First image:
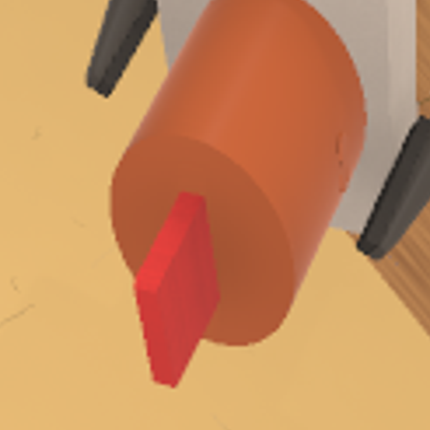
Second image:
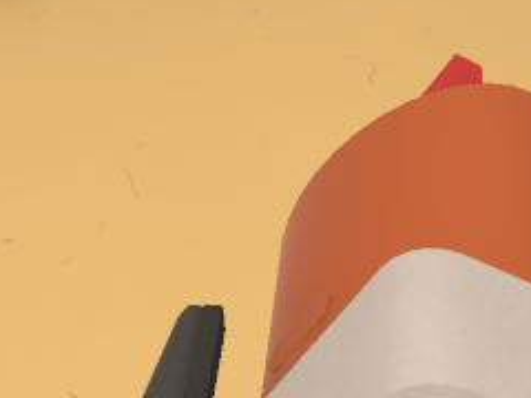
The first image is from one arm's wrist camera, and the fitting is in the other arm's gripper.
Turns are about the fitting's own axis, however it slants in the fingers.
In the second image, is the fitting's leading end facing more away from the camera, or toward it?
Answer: Away
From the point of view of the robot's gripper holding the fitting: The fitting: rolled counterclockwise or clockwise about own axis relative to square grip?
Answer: Clockwise
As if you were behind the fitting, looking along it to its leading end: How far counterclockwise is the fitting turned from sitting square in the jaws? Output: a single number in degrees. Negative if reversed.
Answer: -30.3
